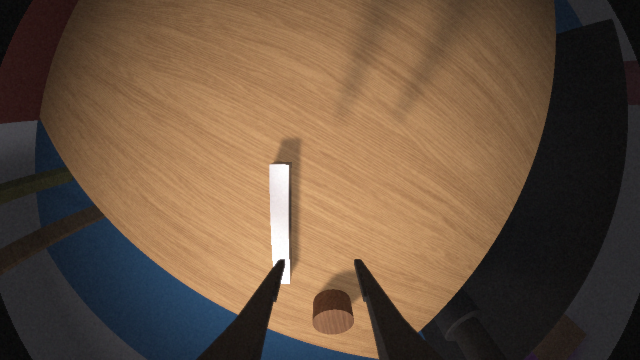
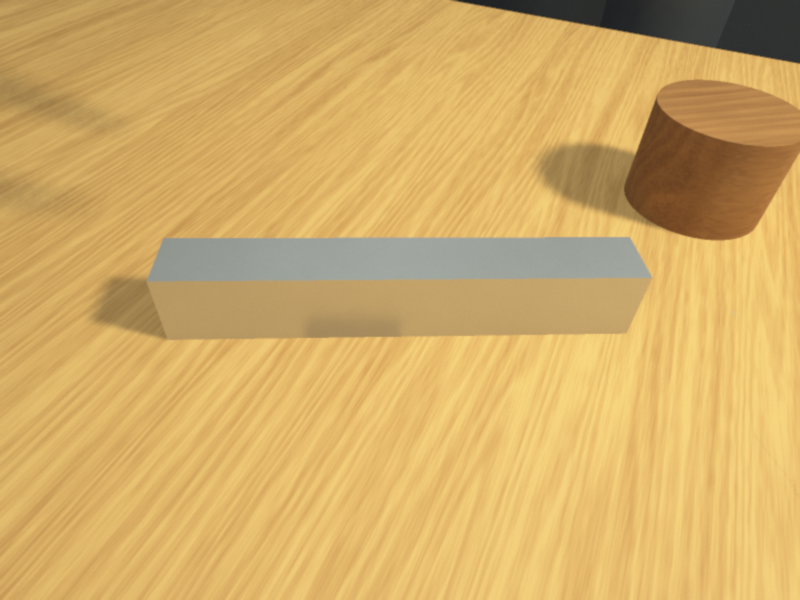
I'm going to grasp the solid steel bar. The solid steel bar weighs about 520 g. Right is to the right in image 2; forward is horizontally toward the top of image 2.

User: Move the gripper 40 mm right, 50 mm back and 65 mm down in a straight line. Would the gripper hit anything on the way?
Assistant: No.
